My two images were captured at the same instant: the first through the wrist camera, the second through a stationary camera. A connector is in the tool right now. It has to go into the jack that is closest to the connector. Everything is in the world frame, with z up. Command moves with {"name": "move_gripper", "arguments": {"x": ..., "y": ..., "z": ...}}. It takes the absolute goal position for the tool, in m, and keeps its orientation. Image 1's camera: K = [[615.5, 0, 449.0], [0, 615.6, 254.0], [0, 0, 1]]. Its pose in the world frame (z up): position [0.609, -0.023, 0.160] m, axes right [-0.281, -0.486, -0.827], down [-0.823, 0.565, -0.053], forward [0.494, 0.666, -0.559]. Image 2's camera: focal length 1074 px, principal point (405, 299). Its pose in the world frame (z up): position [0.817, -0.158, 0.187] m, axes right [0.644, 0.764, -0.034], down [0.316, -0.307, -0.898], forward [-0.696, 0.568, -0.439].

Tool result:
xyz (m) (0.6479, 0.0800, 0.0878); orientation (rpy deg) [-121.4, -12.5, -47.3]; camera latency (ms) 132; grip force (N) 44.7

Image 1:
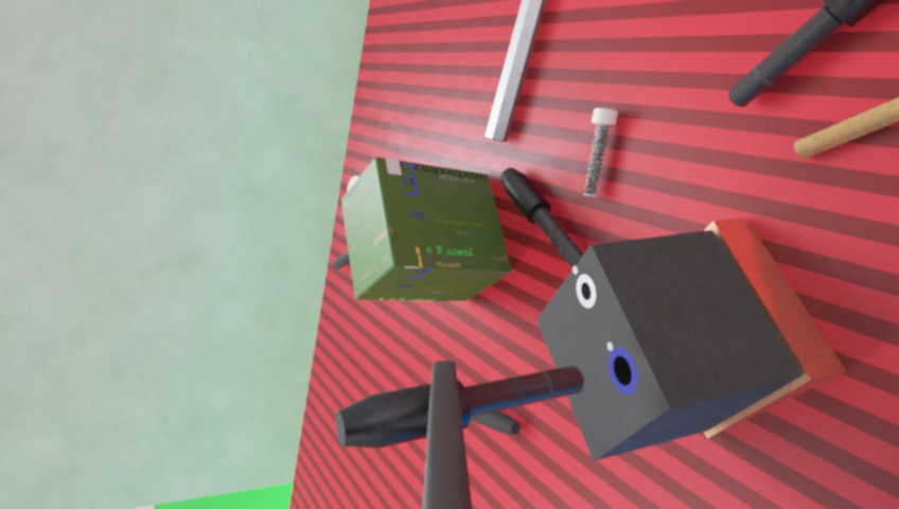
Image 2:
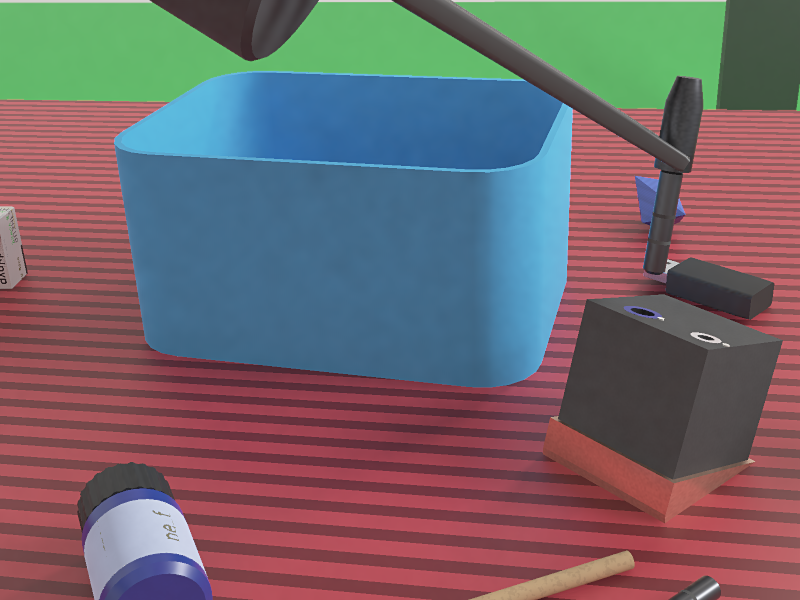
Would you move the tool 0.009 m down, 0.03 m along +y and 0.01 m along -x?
{"name": "move_gripper", "arguments": {"x": 0.6379, "y": 0.1100, "z": 0.0788}}
